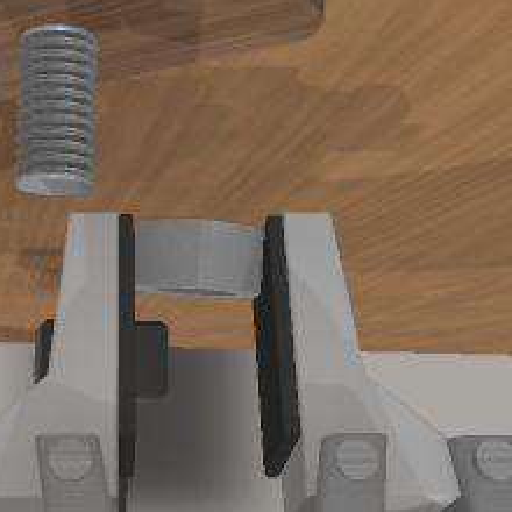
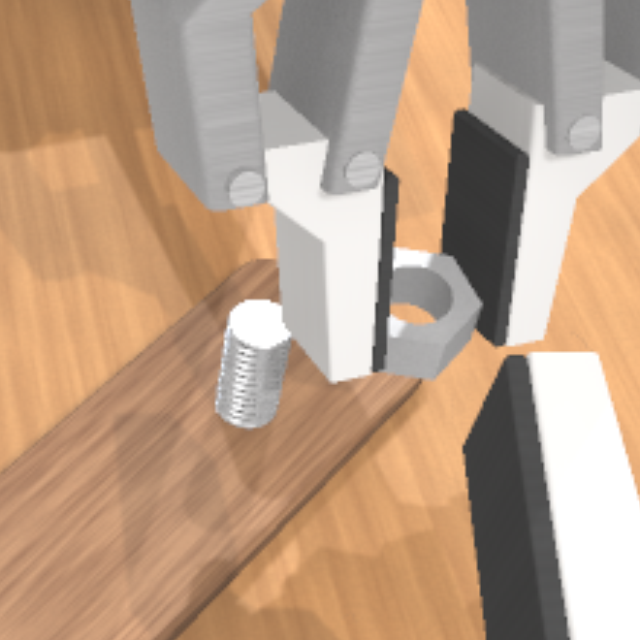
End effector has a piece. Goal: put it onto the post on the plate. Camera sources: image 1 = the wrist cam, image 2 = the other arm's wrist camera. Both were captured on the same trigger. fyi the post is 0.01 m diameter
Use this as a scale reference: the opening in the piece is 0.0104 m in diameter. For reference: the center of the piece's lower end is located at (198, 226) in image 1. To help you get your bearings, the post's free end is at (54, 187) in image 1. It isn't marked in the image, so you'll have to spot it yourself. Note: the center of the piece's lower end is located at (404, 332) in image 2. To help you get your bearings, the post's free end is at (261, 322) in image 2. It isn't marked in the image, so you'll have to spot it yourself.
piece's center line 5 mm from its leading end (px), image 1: (196, 264)
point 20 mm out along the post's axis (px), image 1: (49, 352)
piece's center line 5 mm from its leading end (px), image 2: (411, 310)
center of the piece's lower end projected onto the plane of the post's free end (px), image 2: (401, 344)
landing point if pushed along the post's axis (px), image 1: (198, 206)

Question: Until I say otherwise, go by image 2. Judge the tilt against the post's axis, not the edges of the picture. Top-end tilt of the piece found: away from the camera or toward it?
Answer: The top end is tilted 5° toward the camera.

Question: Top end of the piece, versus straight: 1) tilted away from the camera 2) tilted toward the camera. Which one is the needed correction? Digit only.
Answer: 1
